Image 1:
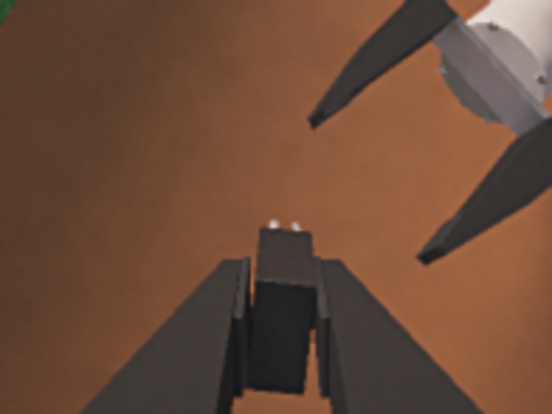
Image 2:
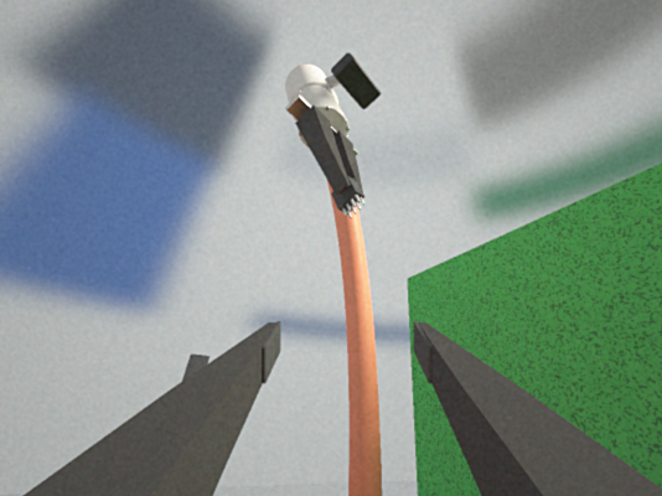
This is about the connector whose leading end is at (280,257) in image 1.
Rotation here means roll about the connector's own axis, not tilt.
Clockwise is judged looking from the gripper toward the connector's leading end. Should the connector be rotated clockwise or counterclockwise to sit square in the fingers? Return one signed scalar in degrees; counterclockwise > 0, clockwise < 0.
+6
